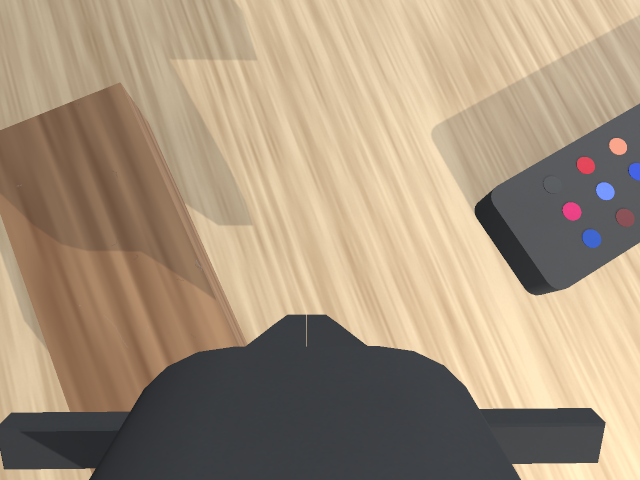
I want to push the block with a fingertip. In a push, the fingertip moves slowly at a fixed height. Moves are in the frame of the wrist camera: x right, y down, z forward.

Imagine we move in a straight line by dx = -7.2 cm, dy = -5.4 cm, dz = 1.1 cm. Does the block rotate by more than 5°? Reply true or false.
true

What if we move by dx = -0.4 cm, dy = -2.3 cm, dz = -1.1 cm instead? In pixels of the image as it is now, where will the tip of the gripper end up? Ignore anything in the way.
[294, 251]
